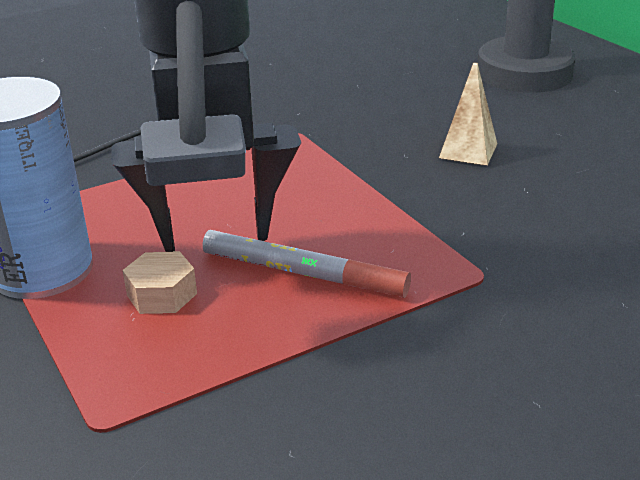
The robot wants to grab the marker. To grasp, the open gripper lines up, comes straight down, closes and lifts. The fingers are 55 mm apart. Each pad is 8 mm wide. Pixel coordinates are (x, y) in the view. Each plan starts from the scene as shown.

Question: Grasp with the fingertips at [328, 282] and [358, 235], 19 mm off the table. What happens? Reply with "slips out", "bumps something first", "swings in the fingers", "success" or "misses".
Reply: misses

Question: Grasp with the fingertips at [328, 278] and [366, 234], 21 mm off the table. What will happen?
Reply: The fingers miss it, and close on air.

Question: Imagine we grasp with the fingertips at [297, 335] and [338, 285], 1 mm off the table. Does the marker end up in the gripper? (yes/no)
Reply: no

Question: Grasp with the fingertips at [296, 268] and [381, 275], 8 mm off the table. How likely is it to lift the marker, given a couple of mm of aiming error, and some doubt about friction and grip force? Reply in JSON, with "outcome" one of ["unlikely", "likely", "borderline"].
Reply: {"outcome": "unlikely"}

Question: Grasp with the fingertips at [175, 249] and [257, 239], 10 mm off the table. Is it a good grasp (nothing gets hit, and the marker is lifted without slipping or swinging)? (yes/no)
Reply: no

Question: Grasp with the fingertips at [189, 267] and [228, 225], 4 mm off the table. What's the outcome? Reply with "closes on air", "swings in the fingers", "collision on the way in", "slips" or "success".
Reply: collision on the way in

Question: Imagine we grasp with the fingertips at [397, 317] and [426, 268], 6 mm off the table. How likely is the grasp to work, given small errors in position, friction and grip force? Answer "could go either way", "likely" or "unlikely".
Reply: could go either way
